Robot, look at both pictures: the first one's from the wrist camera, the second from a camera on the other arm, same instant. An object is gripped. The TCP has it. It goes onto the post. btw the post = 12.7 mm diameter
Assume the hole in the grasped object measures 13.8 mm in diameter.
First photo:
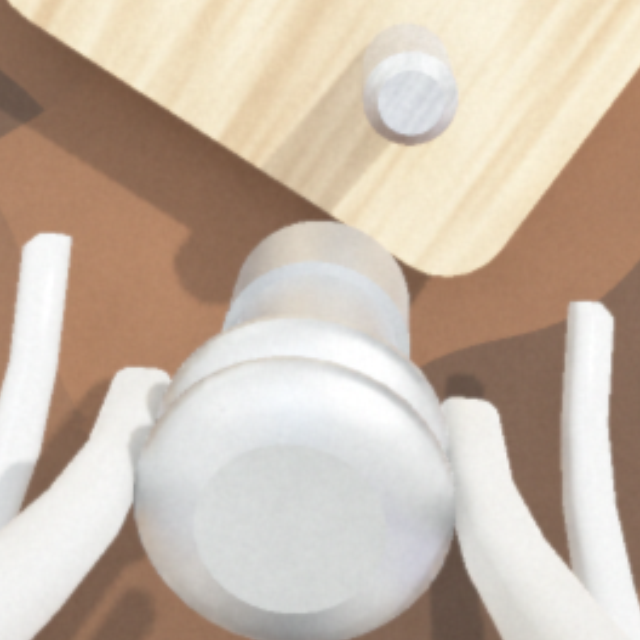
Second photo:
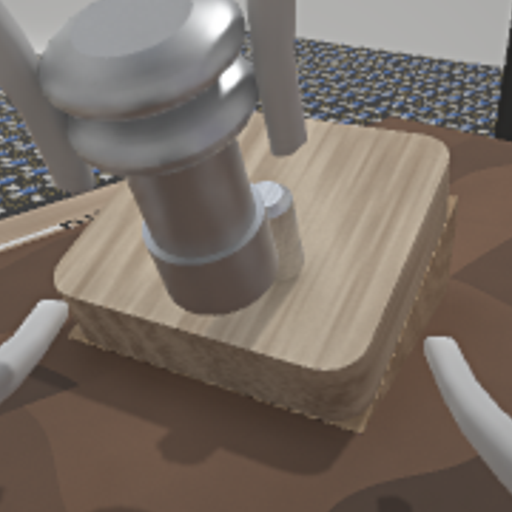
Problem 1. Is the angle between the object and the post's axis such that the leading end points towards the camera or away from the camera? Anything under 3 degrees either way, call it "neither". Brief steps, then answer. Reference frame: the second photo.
Leading end at [221, 269]
50 mm back along its center line: [146, 62]
If it were straight, that would be at [154, 57]
The difference has a component of 2.7 px towards the camera
At about 3.42 px/mm, that's 2.7 / 3.42 = 0.8 mm
Its back end leans asin(0.8 / 50) = 1° that way, so its leading end points away from the camera
=> neither
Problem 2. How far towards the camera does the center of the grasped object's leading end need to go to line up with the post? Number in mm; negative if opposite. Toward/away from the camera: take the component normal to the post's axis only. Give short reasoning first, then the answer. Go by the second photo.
The second photo: leading end at [221, 269], post at [263, 194]
The first photo: leading end at [321, 302], post at [411, 102]
Let g be the gap along the axis, d the offset away from the second photo's camera, and s the offset to the right in the second photo
s ≈ -13.0 mm
In the second photo it looks -12.9 mm out along the axis: 0.74 g + 0.67 d + 0.03 s = -12.9
In the first photo it looks 24.5 mm out along the axis: 0.23 g - 0.97 d + 0.11 s = 24.5
Solving: g = 6.0 mm, d = -25.3 mm
=> -25.3
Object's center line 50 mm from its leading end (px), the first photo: [295, 490]
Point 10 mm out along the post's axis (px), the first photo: [413, 120]
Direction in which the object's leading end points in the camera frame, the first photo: [0.09, -0.34, 0.93]
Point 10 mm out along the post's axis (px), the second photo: [256, 161]
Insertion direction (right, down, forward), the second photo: [0.21, 0.67, 0.71]
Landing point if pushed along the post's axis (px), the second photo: [227, 288]
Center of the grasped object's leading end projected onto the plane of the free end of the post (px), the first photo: [322, 286]
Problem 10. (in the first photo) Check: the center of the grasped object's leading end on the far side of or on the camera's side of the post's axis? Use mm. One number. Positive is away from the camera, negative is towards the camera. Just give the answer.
25.8
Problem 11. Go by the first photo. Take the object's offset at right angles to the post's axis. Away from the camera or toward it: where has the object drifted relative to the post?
Away from it
